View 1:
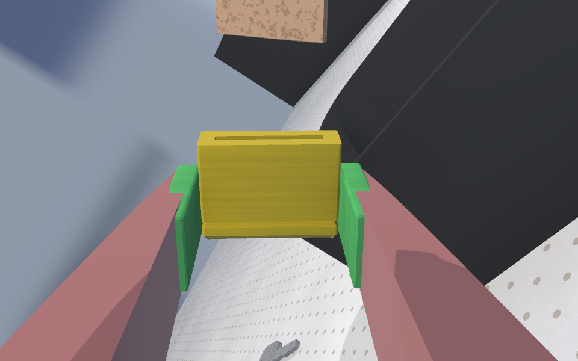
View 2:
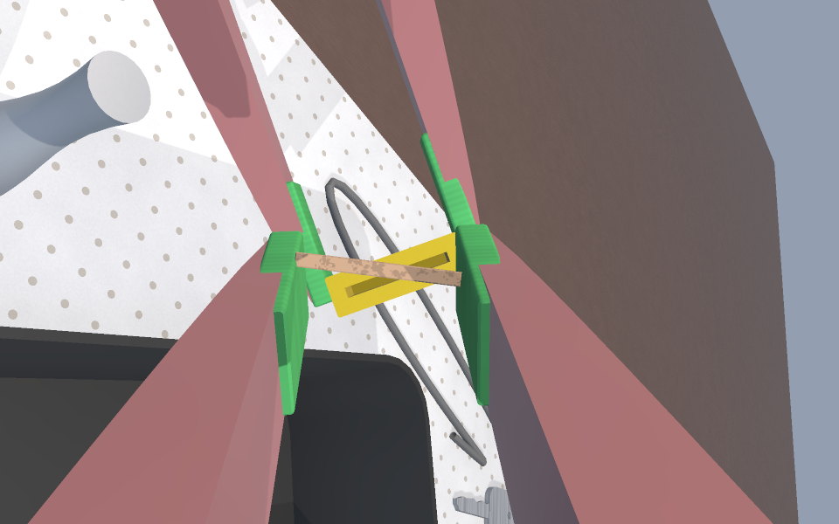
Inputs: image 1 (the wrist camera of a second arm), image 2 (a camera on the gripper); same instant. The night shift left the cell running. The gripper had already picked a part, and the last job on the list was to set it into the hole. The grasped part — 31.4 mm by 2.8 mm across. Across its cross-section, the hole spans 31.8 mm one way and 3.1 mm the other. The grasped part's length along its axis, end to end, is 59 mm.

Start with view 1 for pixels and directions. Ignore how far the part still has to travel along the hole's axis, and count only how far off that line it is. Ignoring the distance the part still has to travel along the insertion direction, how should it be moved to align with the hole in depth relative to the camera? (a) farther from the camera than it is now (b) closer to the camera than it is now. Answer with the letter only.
a
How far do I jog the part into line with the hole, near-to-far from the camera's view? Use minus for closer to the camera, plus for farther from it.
+2.4 mm
